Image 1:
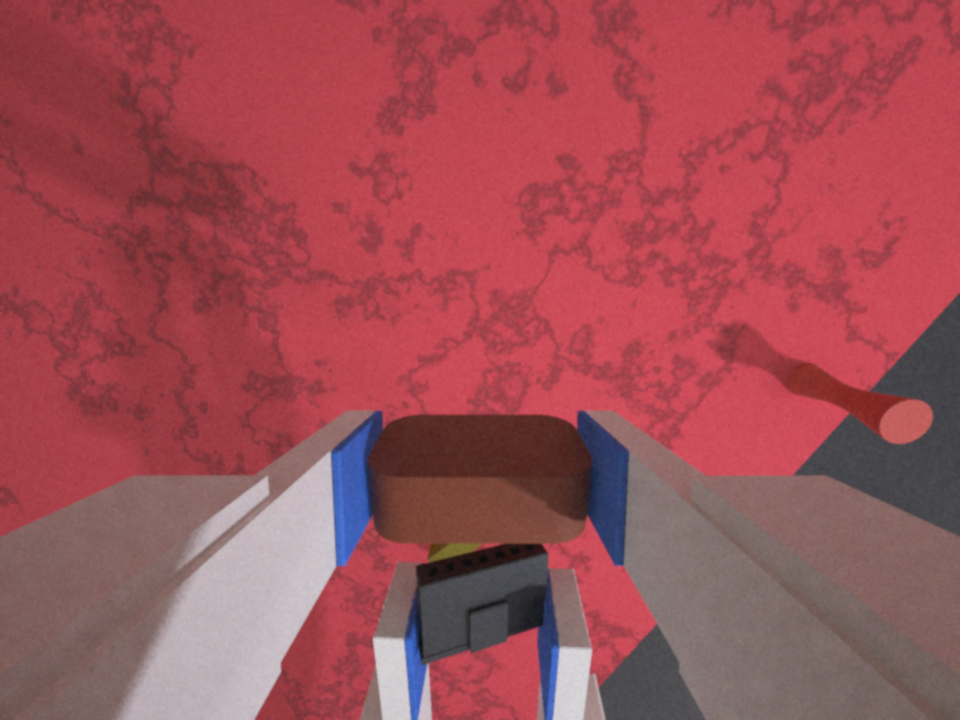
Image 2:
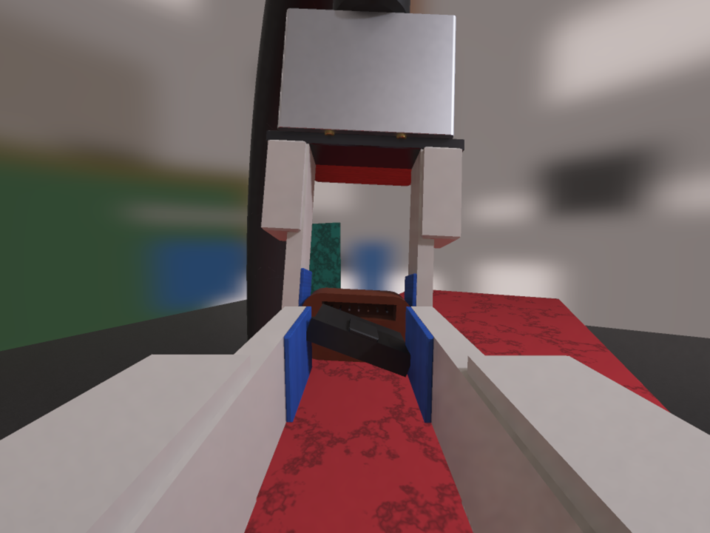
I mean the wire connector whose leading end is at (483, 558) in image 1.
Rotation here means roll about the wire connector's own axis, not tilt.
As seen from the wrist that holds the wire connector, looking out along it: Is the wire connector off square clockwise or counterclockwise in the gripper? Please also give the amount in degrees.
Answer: Clockwise, 21°
